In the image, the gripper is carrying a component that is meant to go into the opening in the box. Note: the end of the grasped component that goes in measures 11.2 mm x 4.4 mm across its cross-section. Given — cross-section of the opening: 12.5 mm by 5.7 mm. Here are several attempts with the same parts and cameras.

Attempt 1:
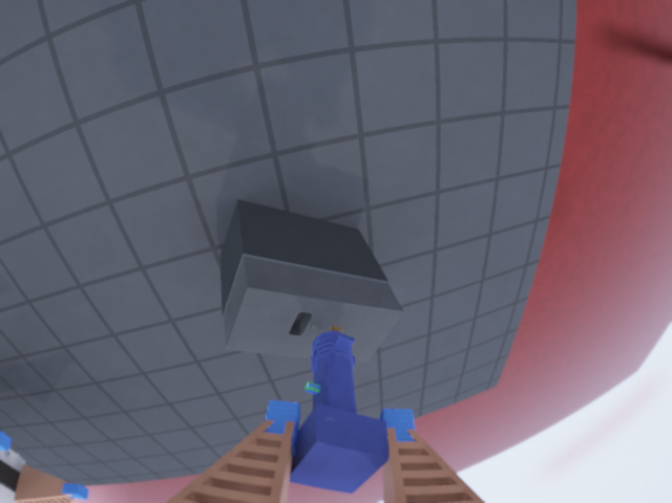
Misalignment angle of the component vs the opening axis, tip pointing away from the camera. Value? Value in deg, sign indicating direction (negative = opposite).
12
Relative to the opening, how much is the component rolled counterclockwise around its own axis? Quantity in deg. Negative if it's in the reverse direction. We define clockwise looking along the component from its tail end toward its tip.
-2
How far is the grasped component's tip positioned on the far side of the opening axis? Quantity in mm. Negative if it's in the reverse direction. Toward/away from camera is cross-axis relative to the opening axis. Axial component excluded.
5.1
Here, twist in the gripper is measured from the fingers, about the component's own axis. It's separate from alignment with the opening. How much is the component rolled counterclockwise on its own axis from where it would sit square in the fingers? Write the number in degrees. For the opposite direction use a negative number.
-21
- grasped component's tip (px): [331, 336]

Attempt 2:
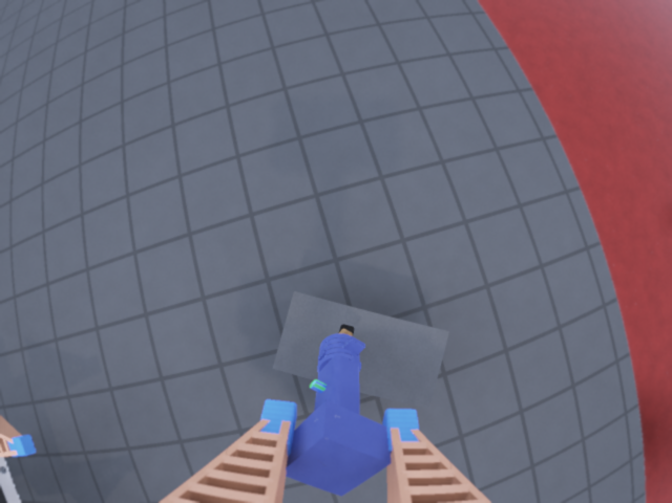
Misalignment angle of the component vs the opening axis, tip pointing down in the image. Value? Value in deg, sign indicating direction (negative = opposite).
-35
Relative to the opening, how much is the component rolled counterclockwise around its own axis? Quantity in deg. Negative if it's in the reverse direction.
-20
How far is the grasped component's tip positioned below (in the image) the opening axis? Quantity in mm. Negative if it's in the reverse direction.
-0.4
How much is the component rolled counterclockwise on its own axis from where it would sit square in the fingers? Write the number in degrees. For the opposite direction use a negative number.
-30
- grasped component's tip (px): [339, 339]

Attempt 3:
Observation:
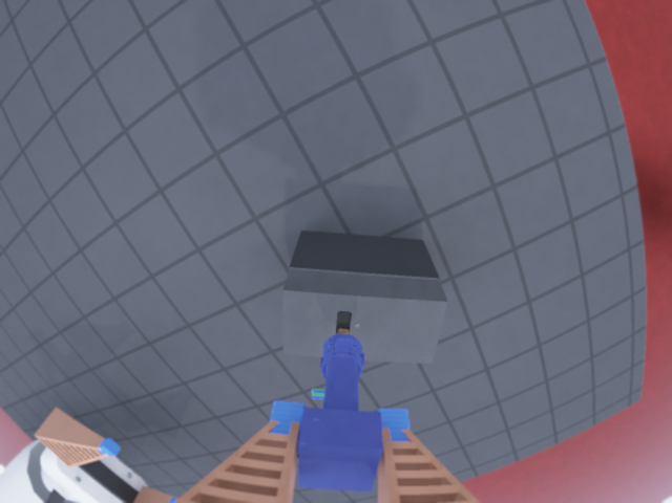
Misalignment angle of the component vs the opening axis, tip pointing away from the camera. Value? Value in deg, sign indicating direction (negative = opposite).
0
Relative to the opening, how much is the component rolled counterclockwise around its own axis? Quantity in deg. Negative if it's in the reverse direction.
0
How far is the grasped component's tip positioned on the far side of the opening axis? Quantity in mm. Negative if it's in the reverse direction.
0.0
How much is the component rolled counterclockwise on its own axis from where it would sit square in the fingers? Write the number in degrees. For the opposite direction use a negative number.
0
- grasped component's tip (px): [342, 340]

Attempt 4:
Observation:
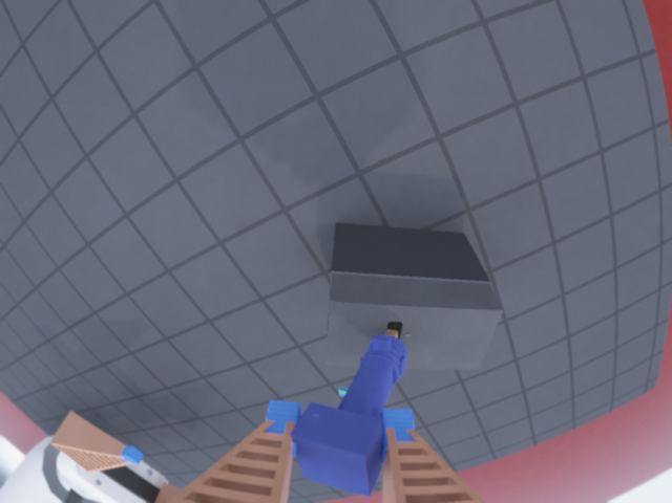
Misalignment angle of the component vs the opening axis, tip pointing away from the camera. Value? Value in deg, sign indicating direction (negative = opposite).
6
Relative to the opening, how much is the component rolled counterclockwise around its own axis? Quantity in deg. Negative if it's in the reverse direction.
11
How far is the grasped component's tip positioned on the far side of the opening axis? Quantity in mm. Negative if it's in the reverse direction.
1.6
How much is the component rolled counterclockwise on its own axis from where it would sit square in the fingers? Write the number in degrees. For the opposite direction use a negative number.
11
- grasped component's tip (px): [392, 341]

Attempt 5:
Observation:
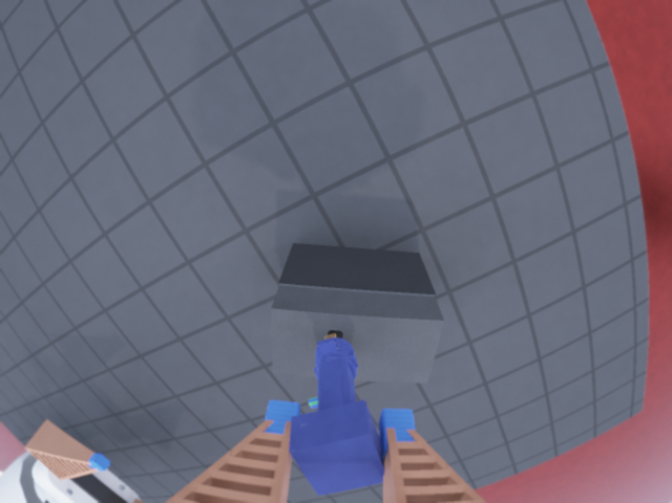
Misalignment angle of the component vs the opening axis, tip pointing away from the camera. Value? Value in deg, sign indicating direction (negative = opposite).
3
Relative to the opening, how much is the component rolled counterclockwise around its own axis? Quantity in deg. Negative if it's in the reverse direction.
21
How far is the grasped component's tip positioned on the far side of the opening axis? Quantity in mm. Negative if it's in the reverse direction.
-0.2
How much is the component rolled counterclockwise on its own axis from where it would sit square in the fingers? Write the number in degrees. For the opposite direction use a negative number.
21
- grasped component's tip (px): [334, 345]

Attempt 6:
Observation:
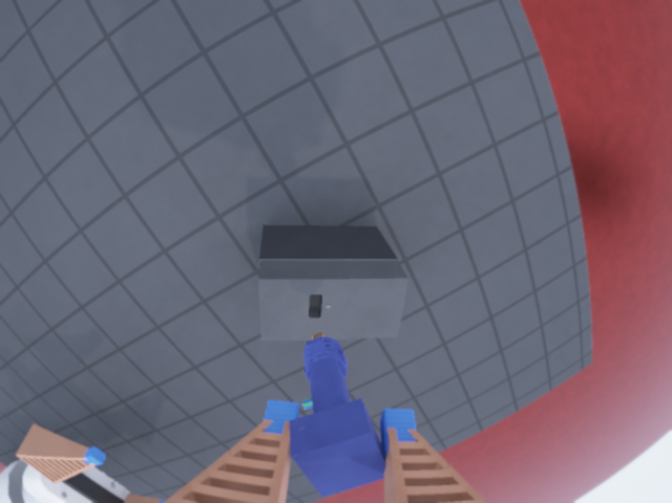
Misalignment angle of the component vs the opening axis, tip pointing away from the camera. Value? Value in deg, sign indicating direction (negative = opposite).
3
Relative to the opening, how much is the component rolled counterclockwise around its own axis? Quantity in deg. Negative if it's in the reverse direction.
22
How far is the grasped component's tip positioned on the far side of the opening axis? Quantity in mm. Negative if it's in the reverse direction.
0.5
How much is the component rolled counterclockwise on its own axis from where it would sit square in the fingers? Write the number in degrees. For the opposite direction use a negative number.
22
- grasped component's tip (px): [321, 344]
